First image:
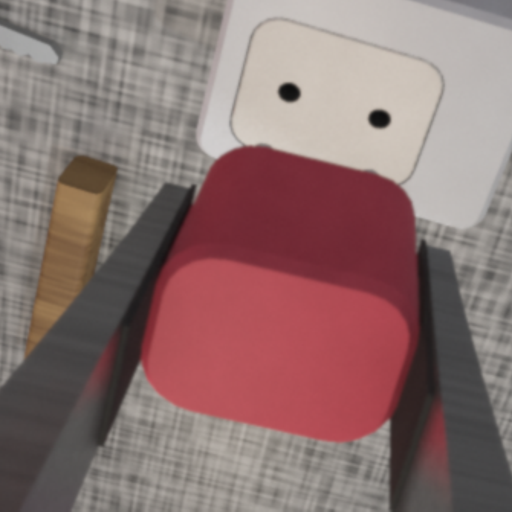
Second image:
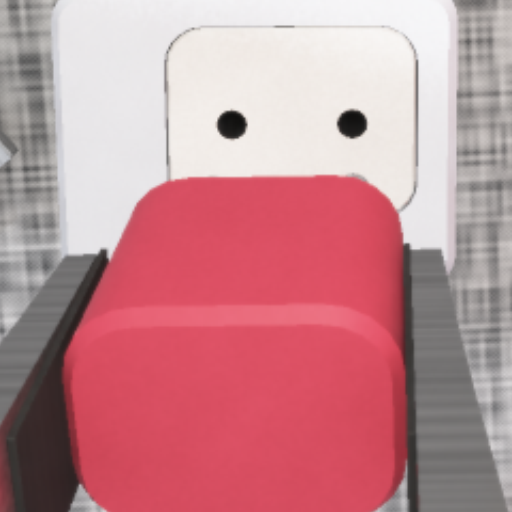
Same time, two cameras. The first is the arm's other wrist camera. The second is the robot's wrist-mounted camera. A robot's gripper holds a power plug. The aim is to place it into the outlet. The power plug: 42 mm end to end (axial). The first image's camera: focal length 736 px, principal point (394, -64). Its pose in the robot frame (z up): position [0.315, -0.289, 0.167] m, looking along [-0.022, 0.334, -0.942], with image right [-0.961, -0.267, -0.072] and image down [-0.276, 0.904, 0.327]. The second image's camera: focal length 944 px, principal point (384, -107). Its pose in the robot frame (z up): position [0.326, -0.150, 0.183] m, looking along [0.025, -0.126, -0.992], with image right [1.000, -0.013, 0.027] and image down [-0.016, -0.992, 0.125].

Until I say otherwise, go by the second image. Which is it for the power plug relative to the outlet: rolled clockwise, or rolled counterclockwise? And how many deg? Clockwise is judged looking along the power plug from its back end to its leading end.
Counterclockwise, 1 degree
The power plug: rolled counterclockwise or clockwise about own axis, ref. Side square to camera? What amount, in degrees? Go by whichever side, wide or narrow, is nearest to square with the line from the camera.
Counterclockwise, 13 degrees
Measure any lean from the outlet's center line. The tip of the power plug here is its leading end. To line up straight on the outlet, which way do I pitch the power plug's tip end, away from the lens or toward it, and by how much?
Away from the lens, 7°
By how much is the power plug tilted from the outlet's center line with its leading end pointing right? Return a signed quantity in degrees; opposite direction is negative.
1
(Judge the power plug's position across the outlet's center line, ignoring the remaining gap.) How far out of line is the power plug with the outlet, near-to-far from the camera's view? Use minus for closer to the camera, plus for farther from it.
+0.8 mm
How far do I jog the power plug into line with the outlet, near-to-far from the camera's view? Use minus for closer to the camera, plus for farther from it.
-0.8 mm
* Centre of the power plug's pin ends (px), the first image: (316, 165)
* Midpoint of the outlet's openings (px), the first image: (334, 105)
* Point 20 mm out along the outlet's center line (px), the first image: (317, 167)
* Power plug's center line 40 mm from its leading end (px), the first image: (280, 341)
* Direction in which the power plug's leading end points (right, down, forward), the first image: [0.01, -0.23, 0.97]
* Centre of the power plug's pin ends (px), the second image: (284, 187)
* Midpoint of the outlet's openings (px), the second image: (292, 124)
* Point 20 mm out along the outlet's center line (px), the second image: (282, 178)
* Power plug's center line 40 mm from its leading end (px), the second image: (237, 412)
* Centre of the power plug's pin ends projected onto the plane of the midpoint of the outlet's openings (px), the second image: (294, 129)
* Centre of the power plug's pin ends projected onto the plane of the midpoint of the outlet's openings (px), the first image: (334, 101)
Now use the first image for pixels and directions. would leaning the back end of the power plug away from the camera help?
yes
